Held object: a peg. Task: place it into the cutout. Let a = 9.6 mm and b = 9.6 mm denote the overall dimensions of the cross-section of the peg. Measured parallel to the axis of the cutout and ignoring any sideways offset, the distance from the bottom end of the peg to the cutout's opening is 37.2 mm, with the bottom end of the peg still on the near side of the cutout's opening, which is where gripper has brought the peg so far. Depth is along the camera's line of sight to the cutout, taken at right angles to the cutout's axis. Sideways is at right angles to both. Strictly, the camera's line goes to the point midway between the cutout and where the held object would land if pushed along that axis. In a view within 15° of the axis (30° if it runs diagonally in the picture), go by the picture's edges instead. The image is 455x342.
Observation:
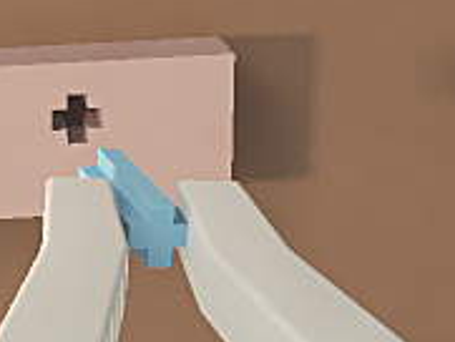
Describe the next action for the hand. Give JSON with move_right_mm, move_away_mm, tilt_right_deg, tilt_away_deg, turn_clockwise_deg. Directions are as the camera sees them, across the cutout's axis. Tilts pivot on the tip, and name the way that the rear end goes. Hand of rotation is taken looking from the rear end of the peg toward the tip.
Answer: {"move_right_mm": -1.0, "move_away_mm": 2.6, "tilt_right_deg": -8, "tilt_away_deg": 0, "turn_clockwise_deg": -4}

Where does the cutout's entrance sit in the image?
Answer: (77, 118)

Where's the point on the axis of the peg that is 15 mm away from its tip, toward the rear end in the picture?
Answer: (135, 207)

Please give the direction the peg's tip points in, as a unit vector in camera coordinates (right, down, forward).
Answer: [-0.21, -0.24, 0.95]

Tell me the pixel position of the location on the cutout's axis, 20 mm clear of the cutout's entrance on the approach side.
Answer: (92, 154)

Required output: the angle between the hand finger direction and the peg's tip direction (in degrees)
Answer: 11

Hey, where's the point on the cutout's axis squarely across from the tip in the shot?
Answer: (106, 191)

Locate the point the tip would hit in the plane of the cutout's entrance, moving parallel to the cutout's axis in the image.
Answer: (77, 105)
